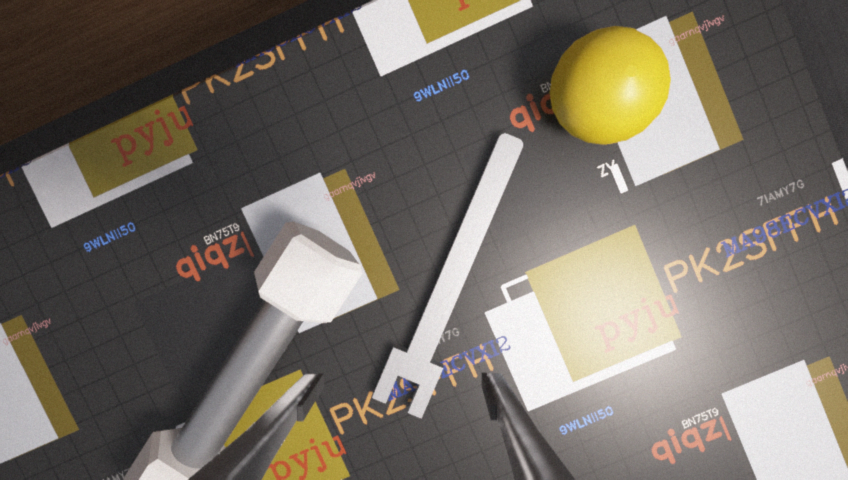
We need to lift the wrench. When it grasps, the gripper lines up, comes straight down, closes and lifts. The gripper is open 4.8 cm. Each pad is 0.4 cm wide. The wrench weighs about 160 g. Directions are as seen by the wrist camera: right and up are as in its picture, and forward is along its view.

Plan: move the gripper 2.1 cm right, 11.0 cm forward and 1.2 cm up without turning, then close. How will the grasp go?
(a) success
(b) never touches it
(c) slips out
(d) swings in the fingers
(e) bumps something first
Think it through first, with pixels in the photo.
Open fingertips: (406, 296) and (495, 295)
Their height above the table: 1.6 cm
Way in: clear.
Between the pads: nothing. They close 0.8 cm short of it.
Answer: b
